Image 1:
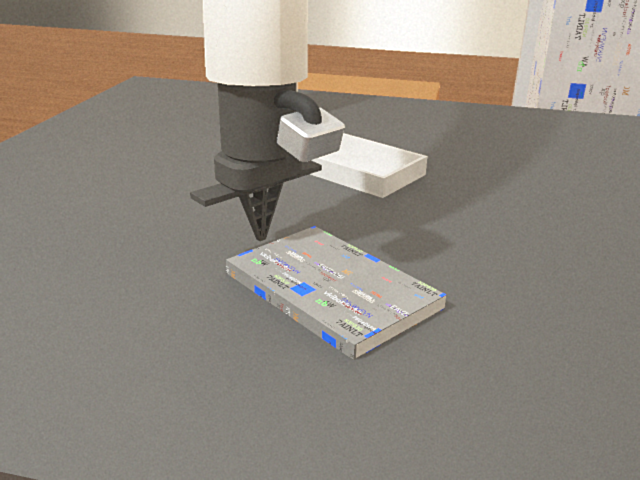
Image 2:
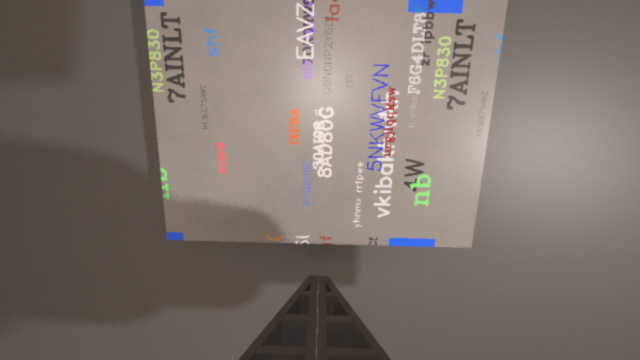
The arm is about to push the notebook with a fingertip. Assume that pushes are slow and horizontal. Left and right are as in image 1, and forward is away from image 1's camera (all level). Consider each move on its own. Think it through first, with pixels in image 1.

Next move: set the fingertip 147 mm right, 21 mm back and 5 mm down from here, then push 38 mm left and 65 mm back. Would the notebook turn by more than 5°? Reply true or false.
Center of mass: (331, 283)
Path: (428, 258) to (392, 298)
Looking along the push, its line passes 50 mm left of the center of mass.
Pushing on the left turns it clockwise.
Answer: true

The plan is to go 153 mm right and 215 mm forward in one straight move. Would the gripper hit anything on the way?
Path of the gripper's tip: (261, 239) to (404, 157)
Height above the table: 9 mm to 9 mm
After 157 mm, a finger hits the tray at (359, 170).
Answer: Yes

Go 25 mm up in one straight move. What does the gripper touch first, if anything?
Path of the gripper's tip: (261, 239) to (260, 214)
Height above the table: 9 mm to 34 mm
Nothing is in the way.
Answer: Nothing

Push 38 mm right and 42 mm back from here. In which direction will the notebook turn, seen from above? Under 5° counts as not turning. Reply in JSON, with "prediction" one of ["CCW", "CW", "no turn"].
Center of mass: (331, 283)
Path: (261, 239) to (302, 263)
The line of the push goes through the center of mass.
That leaves almost no lever to turn it.
Answer: {"prediction": "no turn"}

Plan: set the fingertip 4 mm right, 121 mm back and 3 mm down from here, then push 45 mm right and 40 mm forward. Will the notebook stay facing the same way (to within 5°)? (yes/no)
Center of mass: (331, 283)
Path: (253, 319) to (315, 291)
The line of the push goes through the center of mass.
That leaves almost no lever to turn it.
Answer: yes
